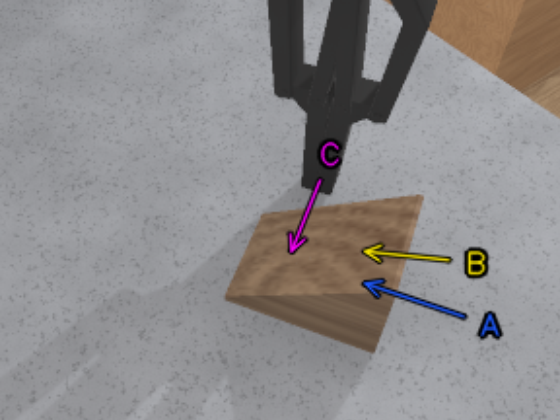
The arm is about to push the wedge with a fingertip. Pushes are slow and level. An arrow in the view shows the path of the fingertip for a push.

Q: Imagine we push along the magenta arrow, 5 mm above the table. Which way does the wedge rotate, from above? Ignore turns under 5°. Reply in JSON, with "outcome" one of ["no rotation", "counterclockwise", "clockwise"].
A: {"outcome": "counterclockwise"}
